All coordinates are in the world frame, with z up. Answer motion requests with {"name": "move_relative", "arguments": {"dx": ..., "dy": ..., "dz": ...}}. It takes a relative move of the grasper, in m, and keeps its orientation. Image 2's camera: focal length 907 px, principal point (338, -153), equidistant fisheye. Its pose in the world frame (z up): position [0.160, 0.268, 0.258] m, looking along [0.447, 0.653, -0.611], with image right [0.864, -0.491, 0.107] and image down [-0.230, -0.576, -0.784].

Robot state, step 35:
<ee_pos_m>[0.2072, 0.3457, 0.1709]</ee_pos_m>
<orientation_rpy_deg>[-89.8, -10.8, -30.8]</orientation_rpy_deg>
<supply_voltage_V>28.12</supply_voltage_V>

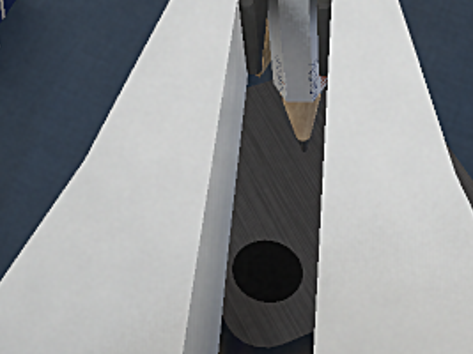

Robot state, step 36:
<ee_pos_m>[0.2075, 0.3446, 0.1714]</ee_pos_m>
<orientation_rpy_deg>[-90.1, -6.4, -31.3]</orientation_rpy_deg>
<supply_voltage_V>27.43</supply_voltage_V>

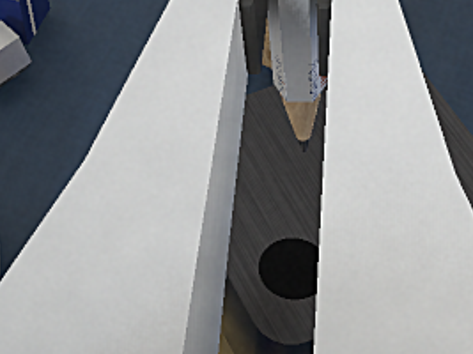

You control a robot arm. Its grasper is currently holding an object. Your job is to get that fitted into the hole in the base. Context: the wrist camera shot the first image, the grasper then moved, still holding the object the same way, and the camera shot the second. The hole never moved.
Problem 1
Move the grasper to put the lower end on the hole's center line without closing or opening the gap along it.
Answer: {"name": "move_relative", "arguments": {"dx": -0.0048, "dy": -0.0090, "dz": 0.0000}}
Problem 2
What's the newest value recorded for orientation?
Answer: [-90.1, -6.4, -31.3]
